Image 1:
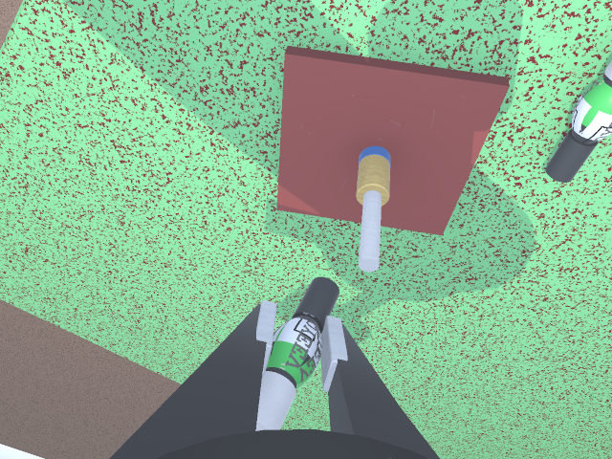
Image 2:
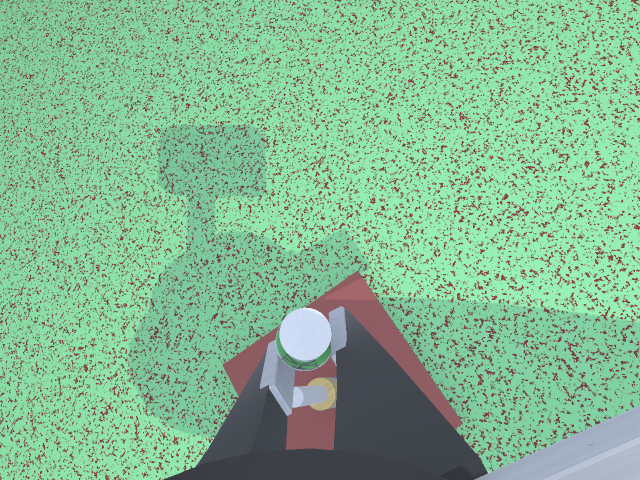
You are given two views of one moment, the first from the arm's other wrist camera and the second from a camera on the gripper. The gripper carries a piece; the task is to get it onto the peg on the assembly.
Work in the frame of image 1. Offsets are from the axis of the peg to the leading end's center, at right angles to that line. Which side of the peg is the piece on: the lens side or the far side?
the far side
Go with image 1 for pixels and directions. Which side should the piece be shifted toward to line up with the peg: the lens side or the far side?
the lens side
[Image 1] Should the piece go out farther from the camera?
No
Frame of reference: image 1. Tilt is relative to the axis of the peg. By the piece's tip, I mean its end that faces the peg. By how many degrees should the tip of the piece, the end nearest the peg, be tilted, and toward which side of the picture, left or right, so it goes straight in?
13° to the left
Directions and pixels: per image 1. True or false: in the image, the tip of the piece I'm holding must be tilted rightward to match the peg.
False
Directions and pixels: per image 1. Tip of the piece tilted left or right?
Right
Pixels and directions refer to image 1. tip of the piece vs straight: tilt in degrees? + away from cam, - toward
+11°
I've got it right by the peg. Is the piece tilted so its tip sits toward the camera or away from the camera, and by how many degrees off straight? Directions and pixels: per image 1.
Tip away from the camera, 11°
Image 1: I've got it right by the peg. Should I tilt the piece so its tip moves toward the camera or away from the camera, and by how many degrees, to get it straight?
Tip toward the camera, 11°
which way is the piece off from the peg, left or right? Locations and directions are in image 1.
left
